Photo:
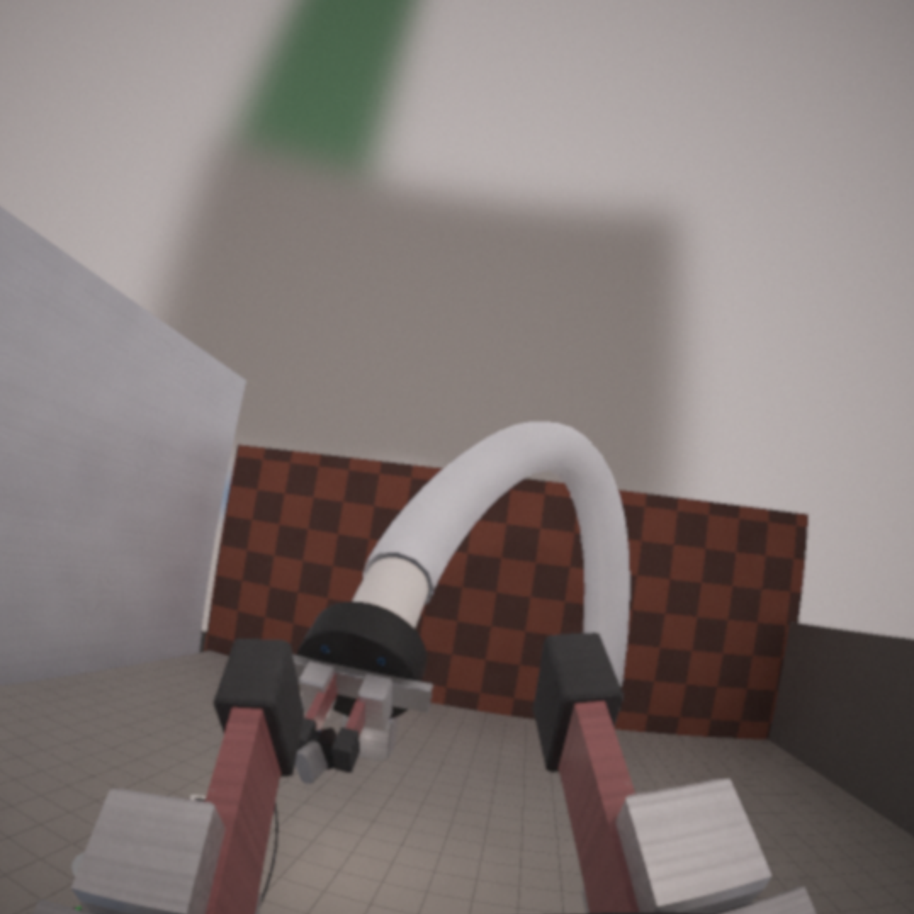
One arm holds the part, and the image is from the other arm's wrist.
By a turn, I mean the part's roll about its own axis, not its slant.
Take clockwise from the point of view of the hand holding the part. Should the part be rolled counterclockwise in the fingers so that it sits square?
yes
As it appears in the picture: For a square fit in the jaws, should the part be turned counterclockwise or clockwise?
clockwise
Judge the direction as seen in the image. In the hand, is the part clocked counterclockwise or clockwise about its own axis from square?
counterclockwise
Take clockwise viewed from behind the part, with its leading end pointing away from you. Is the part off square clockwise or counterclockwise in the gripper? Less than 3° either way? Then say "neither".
clockwise
